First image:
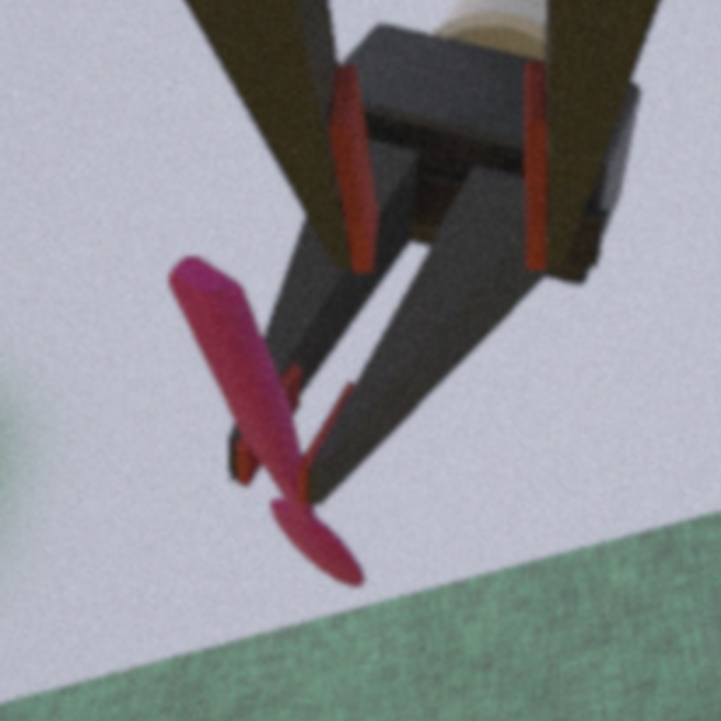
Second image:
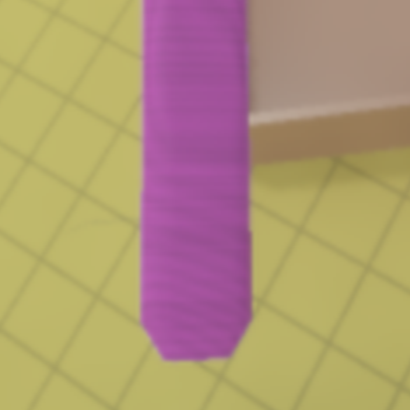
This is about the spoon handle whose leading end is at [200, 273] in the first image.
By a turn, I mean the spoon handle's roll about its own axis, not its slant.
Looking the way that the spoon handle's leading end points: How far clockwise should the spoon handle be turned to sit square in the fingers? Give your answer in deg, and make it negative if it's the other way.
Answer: 18
